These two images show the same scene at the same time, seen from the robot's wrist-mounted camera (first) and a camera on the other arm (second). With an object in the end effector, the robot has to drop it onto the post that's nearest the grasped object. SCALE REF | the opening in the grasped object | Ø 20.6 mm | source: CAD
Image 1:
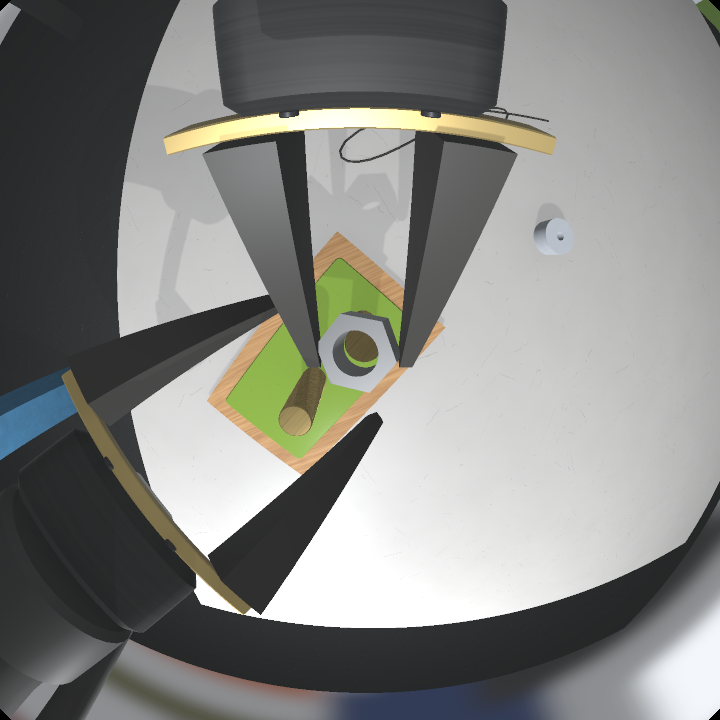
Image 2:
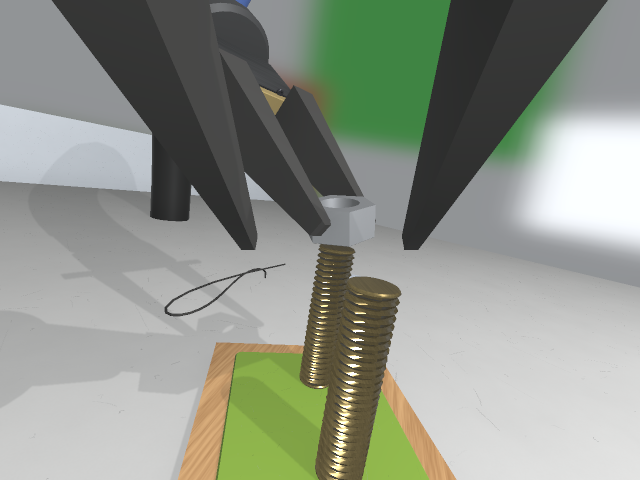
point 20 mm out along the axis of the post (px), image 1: (364, 353)
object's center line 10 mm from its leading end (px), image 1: (359, 350)
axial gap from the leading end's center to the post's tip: 7.0 mm
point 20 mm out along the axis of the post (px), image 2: (343, 209)
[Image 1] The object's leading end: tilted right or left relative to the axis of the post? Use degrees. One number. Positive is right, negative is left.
14
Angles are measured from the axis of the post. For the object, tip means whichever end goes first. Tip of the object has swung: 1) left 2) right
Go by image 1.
2
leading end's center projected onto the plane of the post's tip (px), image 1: (364, 343)
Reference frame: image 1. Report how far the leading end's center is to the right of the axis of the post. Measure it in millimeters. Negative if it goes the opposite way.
0.1
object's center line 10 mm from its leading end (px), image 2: (339, 215)
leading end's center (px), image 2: (339, 234)
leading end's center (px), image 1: (364, 346)
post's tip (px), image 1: (363, 344)
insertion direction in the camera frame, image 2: [-0.15, 0.97, 0.19]
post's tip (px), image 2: (337, 247)
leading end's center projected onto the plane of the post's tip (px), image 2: (337, 247)
